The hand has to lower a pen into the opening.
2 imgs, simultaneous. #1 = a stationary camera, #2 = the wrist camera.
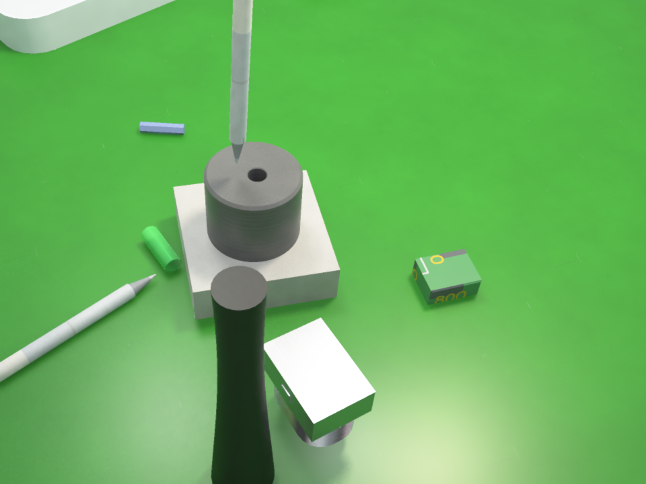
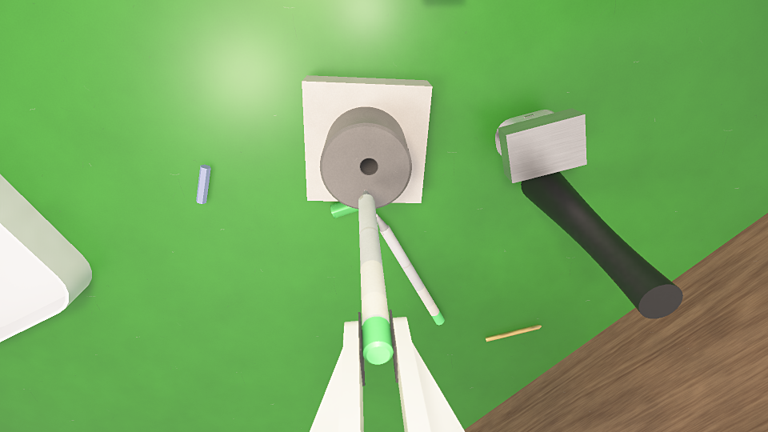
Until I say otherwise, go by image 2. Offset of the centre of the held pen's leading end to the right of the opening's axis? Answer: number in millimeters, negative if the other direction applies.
-2.2
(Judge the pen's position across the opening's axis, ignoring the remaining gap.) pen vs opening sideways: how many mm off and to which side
2.2 mm, left
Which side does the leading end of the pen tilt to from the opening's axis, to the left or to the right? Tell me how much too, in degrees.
2° left
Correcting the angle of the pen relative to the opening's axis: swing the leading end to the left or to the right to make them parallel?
right
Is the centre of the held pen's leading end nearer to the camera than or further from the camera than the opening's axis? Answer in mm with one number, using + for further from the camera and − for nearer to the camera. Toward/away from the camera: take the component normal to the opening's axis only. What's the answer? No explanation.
10.9
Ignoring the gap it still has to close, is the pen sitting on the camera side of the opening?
No
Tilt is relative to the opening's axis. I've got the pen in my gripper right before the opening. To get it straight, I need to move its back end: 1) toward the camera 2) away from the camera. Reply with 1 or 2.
2
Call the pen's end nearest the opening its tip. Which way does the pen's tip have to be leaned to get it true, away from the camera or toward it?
Toward
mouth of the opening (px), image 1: (257,174)
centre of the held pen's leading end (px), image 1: (236,163)
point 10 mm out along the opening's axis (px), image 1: (257,161)
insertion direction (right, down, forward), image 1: [-0.06, 0.66, 0.74]
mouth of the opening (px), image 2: (369,167)
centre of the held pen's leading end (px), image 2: (365,189)
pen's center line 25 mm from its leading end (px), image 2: (366,207)
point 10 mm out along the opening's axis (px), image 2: (369,173)
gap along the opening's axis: 8.8 mm
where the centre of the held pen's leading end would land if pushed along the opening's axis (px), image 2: (365,184)
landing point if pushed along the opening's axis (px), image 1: (237,174)
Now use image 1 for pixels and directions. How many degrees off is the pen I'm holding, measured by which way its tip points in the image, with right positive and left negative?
-2°
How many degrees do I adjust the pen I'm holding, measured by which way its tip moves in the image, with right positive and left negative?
2°
